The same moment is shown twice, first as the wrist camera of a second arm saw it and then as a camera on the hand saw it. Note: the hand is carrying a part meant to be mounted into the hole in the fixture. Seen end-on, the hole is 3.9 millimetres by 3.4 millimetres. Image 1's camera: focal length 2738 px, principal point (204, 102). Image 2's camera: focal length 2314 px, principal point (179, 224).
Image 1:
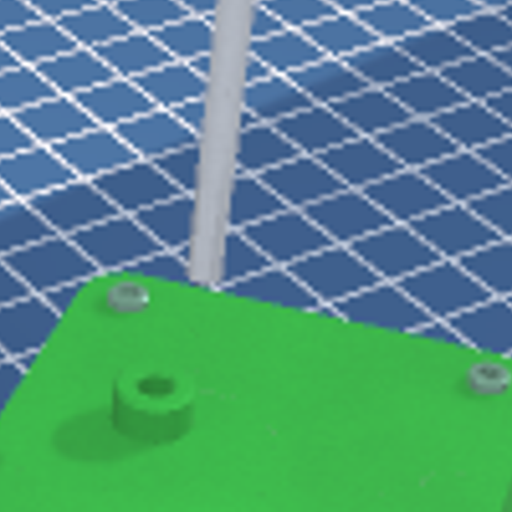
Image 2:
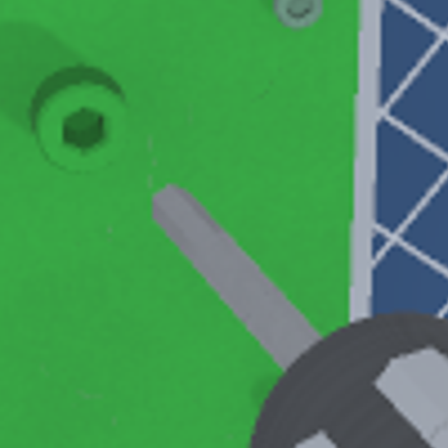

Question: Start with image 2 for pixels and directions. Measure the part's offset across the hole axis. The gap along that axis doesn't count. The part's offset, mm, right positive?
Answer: 4.7 mm

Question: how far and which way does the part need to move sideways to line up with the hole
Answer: 4.7 mm left

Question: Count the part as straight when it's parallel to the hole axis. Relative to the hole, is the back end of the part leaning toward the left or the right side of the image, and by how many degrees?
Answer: Toward the right side, 11 degrees

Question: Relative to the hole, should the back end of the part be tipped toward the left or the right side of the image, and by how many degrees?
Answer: Toward the left side, 11 degrees

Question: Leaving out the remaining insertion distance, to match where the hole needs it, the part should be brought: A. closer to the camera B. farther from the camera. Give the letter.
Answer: A

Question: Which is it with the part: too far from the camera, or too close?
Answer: Too far from the camera, 4.1 mm.
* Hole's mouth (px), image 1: (155, 383)
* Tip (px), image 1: (203, 279)
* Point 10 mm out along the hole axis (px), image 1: (160, 299)
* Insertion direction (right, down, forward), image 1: [-0.06, 0.87, 0.50]
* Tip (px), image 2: (169, 203)
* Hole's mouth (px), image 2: (84, 131)
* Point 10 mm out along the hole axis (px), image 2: (99, 180)
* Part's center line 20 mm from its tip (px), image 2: (263, 309)
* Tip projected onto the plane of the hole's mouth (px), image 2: (152, 155)
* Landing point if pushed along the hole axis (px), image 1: (197, 358)
